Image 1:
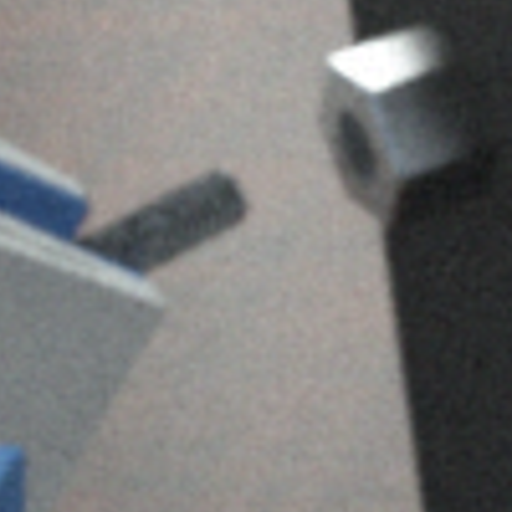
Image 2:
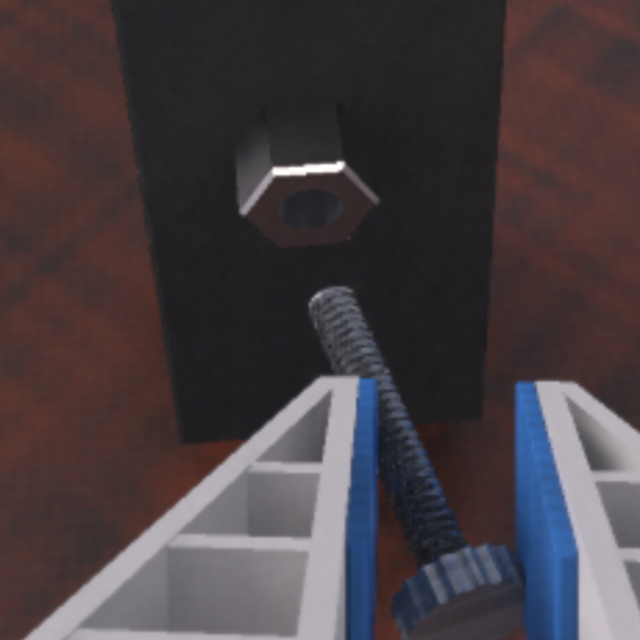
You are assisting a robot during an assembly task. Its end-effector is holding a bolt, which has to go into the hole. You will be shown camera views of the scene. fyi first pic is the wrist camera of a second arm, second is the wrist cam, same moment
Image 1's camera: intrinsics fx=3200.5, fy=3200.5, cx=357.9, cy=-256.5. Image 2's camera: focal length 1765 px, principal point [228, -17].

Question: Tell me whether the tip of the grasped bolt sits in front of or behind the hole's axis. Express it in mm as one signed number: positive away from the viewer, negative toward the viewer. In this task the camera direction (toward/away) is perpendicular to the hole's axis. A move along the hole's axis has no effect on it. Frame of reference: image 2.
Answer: -0.4
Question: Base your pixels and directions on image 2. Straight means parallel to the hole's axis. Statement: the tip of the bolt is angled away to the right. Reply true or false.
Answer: false
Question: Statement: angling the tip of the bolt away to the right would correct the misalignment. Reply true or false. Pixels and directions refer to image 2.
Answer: true
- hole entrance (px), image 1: [356, 146]
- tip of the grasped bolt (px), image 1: [228, 194]
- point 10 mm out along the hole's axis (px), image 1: [219, 197]
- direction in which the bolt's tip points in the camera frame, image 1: [0.72, -0.32, 0.61]
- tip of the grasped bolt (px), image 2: [330, 301]
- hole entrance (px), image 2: [310, 209]
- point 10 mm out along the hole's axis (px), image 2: [321, 309]
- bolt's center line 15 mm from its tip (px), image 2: [400, 460]
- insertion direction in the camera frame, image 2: [-0.06, -0.68, 0.73]
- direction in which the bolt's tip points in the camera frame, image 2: [-0.30, -0.64, 0.71]
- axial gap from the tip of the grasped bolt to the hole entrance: 9.6 mm
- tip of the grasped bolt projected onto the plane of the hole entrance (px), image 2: [319, 206]
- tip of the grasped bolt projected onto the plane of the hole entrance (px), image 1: [361, 145]
